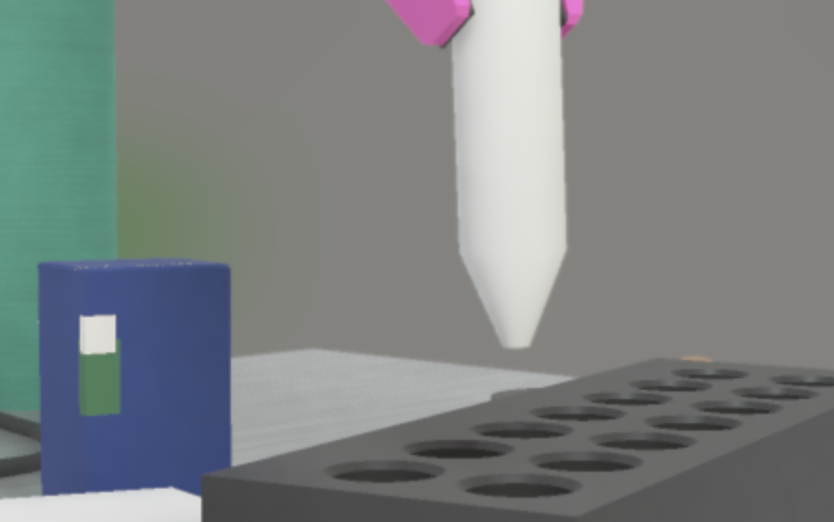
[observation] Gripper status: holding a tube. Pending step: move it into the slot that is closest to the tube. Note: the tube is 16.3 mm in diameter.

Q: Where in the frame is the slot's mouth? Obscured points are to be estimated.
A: (519, 485)

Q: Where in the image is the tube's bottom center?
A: (516, 346)

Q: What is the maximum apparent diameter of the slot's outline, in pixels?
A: 111 px

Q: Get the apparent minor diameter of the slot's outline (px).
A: 21 px

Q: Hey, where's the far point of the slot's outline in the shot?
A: (519, 474)

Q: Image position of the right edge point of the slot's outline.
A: (574, 485)

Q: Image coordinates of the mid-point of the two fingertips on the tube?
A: (504, 34)

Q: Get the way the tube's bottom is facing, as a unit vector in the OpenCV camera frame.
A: [0.03, 0.99, 0.10]

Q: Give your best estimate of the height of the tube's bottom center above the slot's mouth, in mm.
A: 21.6 mm

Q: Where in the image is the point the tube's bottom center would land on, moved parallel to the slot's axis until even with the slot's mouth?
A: (514, 485)

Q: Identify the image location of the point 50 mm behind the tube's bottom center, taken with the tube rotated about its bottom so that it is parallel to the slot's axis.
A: (519, 14)

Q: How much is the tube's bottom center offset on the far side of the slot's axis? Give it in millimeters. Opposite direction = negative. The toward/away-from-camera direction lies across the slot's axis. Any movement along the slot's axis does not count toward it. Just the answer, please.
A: -0.5

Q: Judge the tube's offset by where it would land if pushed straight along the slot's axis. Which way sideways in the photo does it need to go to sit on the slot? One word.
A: right

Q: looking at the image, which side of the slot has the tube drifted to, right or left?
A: left

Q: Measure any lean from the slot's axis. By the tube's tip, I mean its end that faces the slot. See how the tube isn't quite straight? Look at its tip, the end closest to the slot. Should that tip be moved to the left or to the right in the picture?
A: Left
